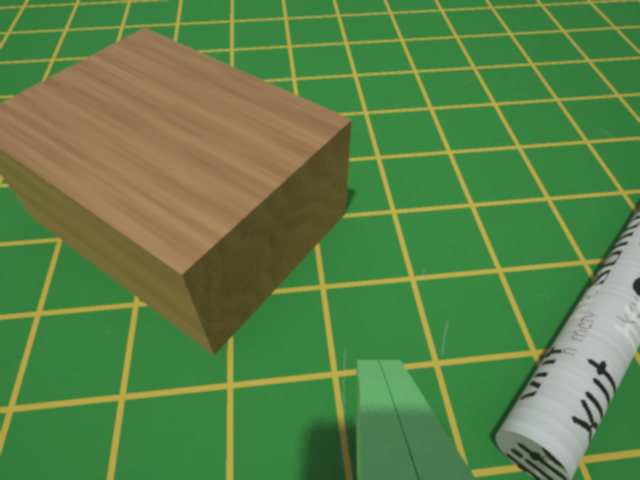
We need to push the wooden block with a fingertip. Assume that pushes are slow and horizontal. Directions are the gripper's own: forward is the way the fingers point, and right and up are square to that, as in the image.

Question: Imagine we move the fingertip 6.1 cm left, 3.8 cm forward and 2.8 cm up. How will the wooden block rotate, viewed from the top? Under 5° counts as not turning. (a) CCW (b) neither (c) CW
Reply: c

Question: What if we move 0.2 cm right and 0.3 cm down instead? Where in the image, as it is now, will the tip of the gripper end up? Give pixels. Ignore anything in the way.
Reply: (382, 398)

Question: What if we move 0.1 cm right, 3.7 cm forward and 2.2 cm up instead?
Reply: (368, 251)
